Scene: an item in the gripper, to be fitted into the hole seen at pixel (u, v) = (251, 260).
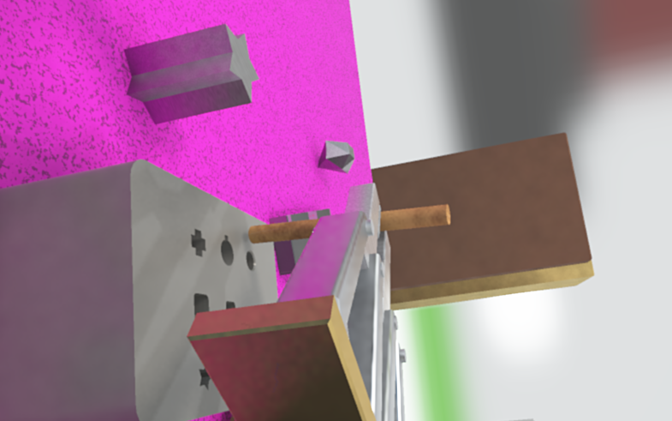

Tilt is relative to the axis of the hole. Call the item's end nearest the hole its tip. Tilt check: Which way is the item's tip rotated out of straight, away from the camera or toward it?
The tip is rotated 7.8° away from the camera.
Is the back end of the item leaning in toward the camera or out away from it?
toward
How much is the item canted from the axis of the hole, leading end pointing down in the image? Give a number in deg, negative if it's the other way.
-3.5
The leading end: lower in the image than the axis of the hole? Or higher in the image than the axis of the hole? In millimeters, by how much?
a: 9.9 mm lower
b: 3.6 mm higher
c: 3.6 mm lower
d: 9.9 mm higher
d
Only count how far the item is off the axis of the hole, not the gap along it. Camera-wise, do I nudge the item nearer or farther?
farther
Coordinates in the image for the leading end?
(253, 234)
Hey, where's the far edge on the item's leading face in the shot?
(257, 234)
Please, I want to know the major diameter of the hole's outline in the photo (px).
19 px
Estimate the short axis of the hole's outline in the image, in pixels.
8 px
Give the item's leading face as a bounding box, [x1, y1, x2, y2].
[248, 225, 257, 243]
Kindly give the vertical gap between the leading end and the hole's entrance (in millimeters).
3.3 mm
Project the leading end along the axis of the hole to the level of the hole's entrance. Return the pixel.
(245, 236)
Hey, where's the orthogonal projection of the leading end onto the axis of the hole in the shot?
(258, 259)
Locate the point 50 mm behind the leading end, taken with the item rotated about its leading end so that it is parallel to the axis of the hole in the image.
(377, 213)
